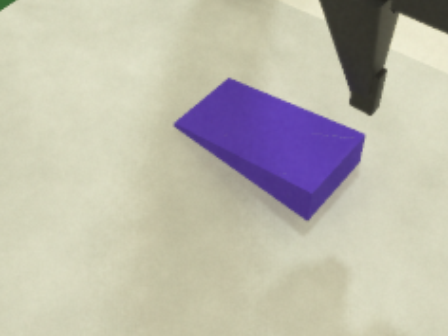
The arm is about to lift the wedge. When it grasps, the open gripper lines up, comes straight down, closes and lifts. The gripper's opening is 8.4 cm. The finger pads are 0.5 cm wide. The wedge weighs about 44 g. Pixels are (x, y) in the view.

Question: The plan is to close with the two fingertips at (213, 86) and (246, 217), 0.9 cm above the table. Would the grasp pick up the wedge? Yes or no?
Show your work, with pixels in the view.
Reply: Way in: clear.
The fingers overlap it by 0.3 cm from their tips.
They meet a corner or a slope.
That's too steep for friction to hold.
Answer: No
